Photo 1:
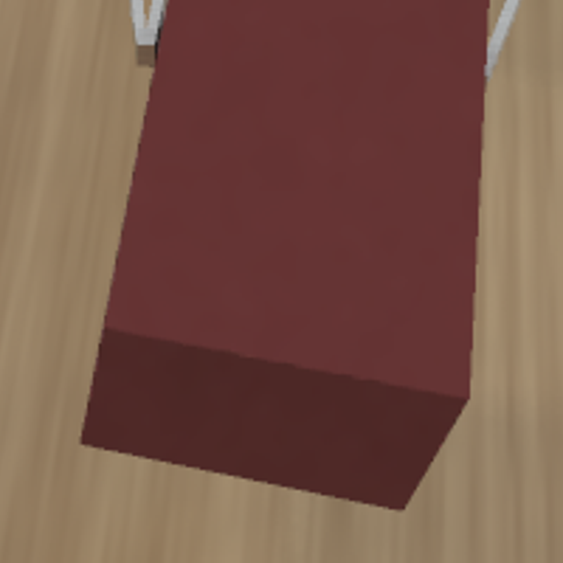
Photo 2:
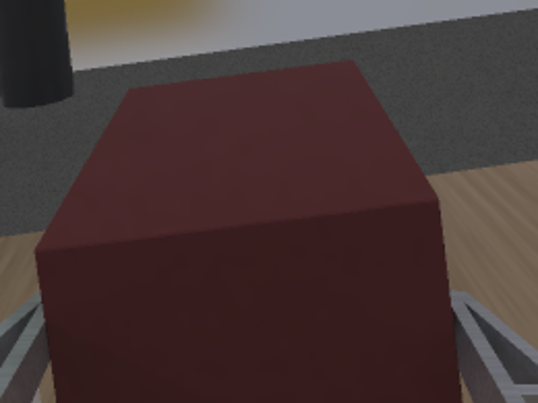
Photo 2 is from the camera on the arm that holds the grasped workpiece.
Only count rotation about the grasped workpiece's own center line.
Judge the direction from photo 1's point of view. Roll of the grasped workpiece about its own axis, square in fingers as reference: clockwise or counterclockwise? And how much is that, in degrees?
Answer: clockwise, 7°
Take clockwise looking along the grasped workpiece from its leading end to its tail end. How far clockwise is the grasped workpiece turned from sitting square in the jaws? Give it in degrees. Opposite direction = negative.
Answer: 7
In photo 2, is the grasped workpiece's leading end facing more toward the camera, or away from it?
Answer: away
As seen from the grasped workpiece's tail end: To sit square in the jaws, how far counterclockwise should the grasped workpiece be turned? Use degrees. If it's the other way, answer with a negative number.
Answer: -7
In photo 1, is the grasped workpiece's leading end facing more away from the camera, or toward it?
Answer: toward
